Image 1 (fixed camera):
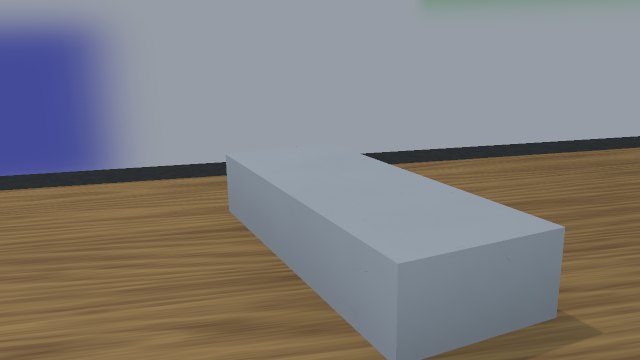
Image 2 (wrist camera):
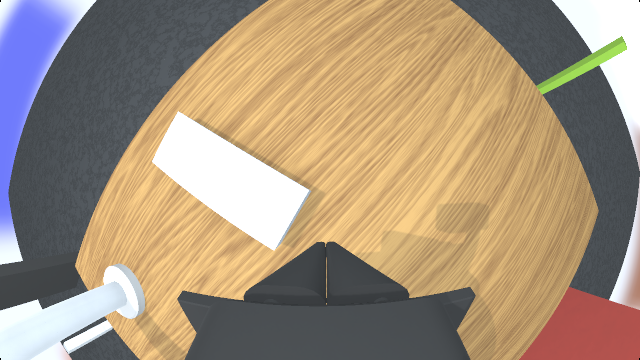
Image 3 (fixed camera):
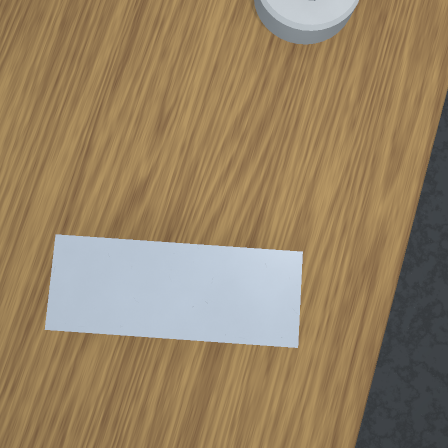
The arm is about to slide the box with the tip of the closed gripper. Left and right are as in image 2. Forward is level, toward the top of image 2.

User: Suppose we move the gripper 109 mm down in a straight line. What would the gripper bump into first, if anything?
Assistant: Nothing
